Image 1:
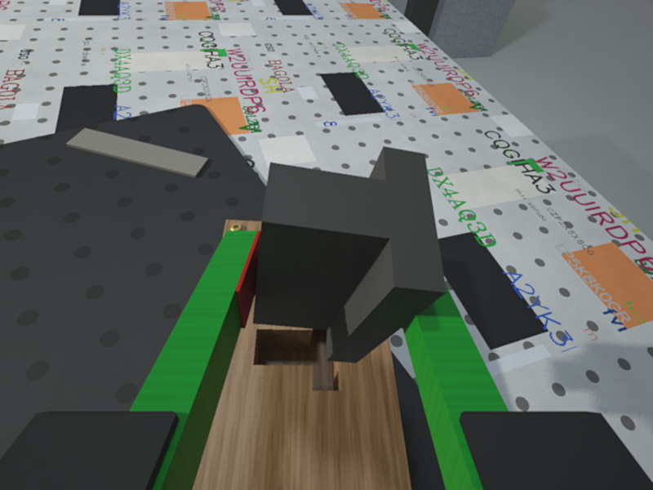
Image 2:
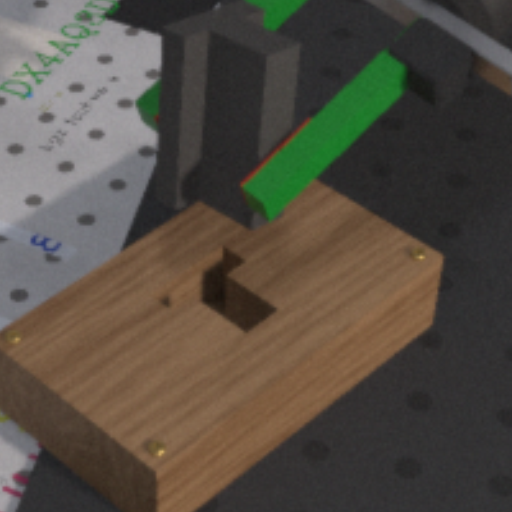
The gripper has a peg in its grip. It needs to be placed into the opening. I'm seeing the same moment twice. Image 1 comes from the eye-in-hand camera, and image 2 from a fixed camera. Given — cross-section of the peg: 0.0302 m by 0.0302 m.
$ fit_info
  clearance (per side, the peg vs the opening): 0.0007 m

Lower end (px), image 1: [306, 307]
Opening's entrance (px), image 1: [297, 347]
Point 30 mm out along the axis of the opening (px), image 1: [302, 308]
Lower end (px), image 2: [229, 202]
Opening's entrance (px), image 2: [224, 295]
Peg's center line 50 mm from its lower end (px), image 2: [241, 40]
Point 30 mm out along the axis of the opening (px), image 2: [226, 219]
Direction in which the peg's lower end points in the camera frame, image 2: [-0.03, 0.83, 0.56]
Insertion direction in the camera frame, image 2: [0.02, 0.72, 0.69]
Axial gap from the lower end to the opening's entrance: 34 mm
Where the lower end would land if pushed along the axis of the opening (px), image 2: [226, 289]
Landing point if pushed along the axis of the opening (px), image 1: [300, 352]
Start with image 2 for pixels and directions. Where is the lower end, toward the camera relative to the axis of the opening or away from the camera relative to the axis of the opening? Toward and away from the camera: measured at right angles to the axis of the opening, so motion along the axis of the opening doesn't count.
Away
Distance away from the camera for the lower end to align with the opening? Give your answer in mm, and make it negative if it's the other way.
-2
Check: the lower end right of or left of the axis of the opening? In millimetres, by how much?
Right, 1 mm
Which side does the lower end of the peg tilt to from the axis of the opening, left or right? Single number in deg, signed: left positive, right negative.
2
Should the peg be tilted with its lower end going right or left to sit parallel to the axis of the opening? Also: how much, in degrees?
Right, 2°
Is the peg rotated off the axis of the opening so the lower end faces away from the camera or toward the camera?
Toward
